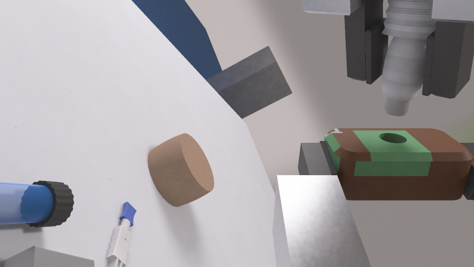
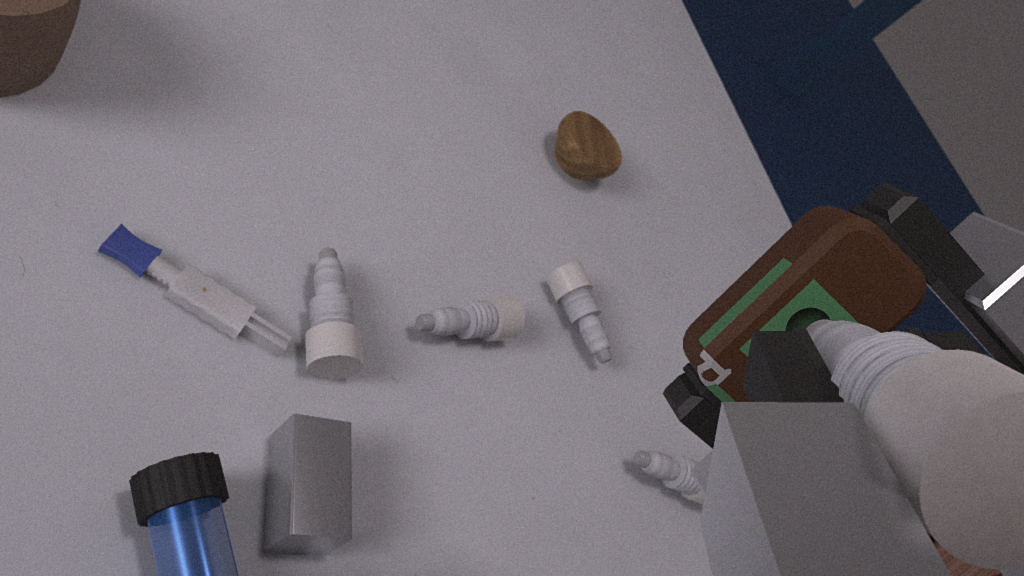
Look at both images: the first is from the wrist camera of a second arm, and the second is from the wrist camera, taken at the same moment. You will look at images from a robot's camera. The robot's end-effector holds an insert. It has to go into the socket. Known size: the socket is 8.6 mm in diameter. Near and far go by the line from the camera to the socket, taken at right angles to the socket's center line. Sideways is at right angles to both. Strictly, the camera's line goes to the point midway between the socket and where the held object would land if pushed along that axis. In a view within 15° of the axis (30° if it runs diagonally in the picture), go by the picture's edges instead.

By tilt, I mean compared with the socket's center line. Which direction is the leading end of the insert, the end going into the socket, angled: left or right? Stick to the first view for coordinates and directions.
left
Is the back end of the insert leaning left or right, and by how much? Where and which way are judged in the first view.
Right, 2°
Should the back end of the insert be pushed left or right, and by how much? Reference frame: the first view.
Left, 2°
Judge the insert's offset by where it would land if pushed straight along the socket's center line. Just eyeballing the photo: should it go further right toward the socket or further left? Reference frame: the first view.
It should go further right.
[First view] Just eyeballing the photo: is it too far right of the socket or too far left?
It's too far left.
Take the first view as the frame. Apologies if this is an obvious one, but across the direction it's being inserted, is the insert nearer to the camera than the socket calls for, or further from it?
further
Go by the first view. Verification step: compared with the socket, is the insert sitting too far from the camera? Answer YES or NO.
YES
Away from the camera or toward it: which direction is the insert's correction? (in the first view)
Toward the camera.
